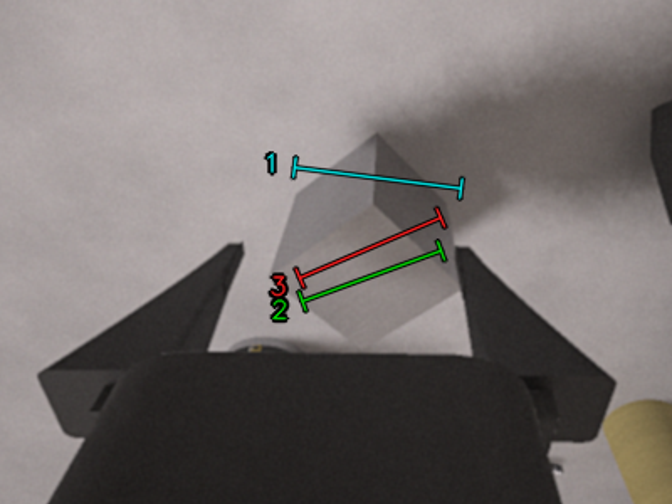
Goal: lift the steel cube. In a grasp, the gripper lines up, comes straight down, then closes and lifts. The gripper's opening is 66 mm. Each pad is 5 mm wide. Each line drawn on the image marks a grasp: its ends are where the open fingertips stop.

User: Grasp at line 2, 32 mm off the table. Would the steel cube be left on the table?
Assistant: Yes.
